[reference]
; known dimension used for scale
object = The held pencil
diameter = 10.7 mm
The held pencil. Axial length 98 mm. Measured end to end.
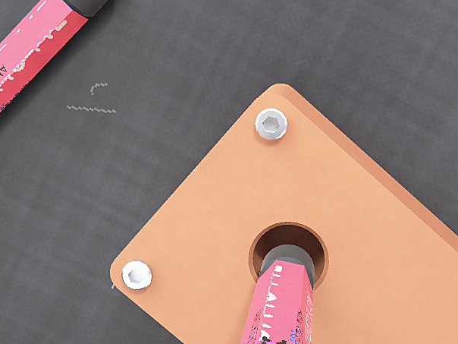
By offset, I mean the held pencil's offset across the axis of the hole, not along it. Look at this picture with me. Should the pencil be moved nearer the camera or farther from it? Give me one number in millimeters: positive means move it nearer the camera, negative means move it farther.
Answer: +1 mm
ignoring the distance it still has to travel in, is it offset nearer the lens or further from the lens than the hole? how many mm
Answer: further from the lens, 1 mm
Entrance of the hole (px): (288, 260)
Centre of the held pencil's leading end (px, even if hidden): (288, 268)
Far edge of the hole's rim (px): (283, 294)
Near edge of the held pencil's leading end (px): (291, 247)
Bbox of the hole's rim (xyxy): [252, 225, 324, 295]
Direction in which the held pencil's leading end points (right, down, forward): [0.03, -0.18, 0.98]
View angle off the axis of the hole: 19 degrees
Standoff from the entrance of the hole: 0 mm
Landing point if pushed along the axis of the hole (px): (288, 267)
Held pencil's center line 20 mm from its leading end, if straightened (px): (282, 307)
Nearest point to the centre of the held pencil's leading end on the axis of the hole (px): (288, 261)
